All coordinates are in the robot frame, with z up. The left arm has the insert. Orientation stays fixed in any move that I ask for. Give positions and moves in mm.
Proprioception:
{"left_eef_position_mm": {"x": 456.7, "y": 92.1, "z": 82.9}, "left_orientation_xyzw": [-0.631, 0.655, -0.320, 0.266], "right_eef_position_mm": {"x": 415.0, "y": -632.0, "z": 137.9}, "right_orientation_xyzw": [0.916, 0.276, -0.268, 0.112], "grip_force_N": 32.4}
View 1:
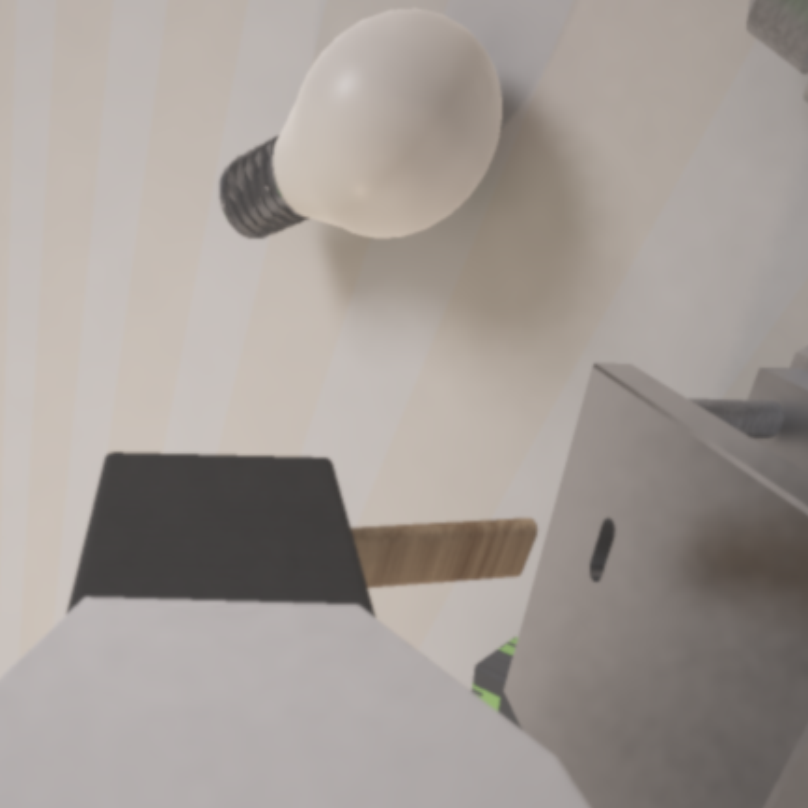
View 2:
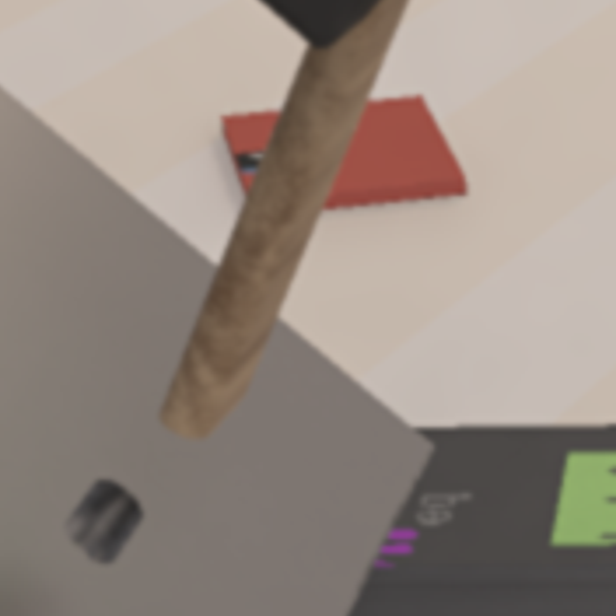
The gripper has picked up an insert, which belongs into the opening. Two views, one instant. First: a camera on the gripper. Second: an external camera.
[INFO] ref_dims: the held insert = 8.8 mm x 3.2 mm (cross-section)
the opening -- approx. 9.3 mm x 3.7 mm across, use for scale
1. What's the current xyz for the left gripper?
{"x": 456.7, "y": 92.1, "z": 82.9}
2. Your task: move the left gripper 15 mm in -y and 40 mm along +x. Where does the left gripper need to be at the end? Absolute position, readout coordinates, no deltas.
{"x": 496.7, "y": 77.1, "z": 82.9}
